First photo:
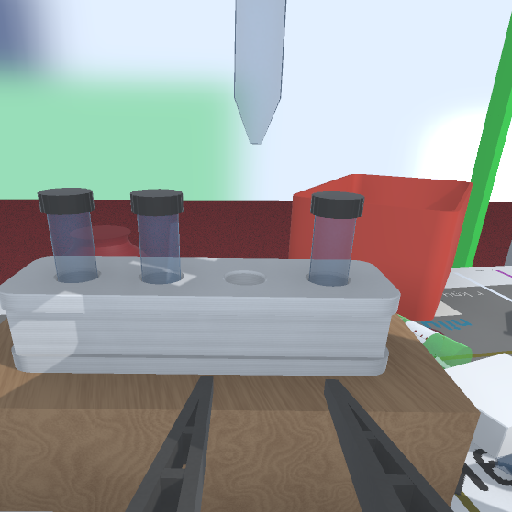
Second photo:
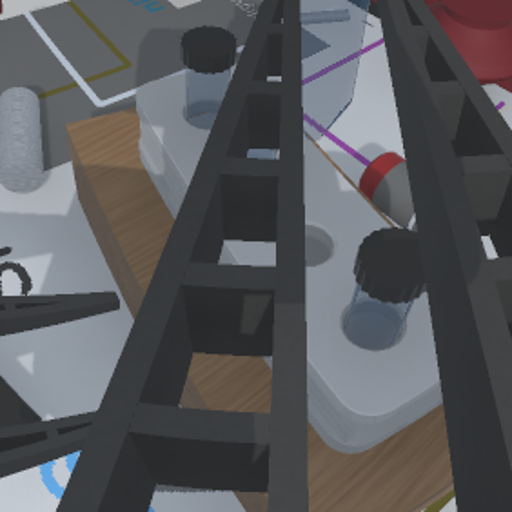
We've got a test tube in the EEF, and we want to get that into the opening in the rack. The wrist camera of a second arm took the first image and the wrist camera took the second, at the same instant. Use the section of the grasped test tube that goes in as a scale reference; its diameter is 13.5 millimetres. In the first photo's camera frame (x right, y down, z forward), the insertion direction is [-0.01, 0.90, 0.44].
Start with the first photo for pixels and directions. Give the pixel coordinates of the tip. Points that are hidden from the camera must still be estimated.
(255, 143)

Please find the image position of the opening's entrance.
(244, 277)

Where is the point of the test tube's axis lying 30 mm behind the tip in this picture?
(260, 22)

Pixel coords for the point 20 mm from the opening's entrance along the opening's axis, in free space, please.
(246, 220)

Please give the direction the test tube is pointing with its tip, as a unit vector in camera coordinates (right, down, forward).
[-0.01, 0.90, 0.44]

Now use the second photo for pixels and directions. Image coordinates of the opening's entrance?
(306, 243)

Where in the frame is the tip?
(313, 135)

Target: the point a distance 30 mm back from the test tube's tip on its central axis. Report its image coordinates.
(330, 19)

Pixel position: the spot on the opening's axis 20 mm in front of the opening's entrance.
(315, 194)

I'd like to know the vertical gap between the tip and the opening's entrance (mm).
44 mm

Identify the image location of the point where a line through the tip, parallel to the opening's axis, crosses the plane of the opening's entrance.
(294, 254)

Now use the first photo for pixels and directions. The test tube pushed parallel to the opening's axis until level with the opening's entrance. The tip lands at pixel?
(250, 282)

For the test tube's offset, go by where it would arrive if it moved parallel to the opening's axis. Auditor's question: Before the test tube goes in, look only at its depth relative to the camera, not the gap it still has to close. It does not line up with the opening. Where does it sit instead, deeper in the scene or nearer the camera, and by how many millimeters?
Nearer the camera, 5 mm

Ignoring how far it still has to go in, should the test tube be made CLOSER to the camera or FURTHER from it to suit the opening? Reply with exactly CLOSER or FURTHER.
FURTHER
